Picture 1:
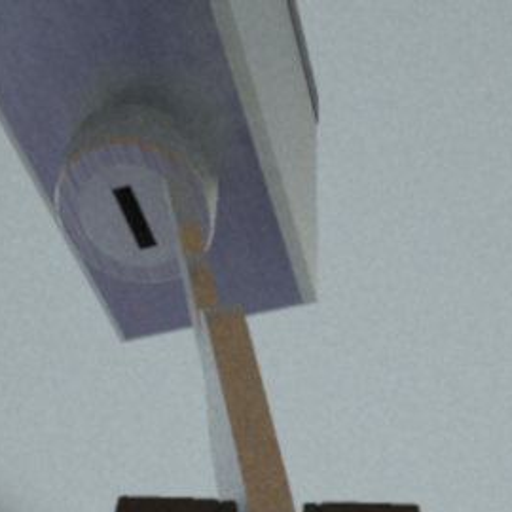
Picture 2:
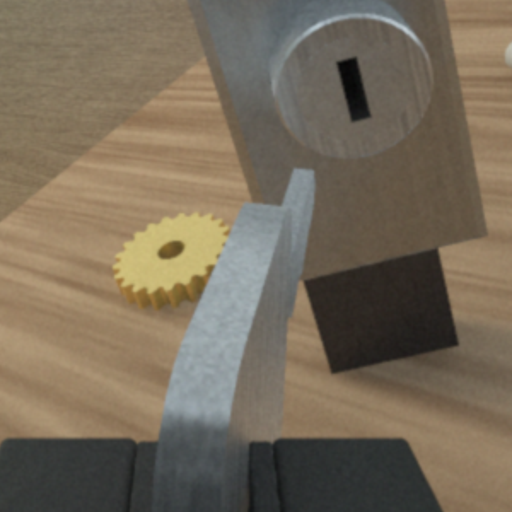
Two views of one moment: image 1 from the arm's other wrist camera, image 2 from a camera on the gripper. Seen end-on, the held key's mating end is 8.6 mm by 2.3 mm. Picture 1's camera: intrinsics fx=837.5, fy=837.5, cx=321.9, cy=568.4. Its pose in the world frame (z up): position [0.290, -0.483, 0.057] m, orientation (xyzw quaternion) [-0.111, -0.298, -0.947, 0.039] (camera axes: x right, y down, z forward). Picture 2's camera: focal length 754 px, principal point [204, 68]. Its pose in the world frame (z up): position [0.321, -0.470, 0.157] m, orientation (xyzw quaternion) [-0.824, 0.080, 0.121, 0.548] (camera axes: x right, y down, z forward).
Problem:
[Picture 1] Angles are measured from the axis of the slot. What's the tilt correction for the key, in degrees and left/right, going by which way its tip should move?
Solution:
15° right

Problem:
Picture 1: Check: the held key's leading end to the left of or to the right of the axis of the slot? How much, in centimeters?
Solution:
0.38 cm right

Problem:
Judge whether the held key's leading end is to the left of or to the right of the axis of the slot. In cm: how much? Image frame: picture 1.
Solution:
0.38 cm right

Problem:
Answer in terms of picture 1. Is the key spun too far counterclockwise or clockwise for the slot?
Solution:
Clockwise

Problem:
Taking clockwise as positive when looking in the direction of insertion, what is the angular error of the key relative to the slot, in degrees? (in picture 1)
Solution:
17°

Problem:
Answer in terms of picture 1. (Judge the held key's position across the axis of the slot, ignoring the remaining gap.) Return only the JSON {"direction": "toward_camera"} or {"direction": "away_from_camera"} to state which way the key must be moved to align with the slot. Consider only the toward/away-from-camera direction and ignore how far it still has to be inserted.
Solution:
{"direction": "away_from_camera"}

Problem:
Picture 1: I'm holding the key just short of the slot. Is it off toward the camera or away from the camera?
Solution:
It's off toward the camera.

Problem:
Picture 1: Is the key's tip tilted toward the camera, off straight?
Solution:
Yes.

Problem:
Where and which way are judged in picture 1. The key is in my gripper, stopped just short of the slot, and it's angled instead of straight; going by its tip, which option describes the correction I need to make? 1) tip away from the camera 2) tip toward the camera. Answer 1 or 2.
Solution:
1

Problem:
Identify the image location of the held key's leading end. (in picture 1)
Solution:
[174, 183]

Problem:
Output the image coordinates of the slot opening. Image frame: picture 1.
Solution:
[135, 218]

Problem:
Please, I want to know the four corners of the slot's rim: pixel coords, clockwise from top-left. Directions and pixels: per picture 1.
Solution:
[110, 189], [130, 184], [158, 245], [139, 249]

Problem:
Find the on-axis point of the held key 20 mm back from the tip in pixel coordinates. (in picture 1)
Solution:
[204, 312]

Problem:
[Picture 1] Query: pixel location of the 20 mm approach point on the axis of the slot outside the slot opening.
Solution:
[114, 317]

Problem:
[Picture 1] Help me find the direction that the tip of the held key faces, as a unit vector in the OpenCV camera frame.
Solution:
[-0.23, -0.87, 0.43]

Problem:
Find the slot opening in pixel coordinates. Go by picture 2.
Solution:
[353, 89]

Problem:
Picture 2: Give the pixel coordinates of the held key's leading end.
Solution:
[304, 192]

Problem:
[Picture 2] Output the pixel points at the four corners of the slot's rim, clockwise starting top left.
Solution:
[335, 61], [356, 56], [371, 117], [351, 122]

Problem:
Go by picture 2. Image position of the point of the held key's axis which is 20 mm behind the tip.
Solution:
[282, 275]

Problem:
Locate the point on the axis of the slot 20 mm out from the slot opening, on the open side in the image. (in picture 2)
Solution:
[389, 169]

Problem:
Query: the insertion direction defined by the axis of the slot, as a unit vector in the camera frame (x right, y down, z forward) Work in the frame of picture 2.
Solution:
[0.00, -0.39, 0.92]

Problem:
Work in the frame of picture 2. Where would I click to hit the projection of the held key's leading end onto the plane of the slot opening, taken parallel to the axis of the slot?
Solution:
[297, 158]

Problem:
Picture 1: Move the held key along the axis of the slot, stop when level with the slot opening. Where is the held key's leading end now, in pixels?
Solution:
[181, 144]
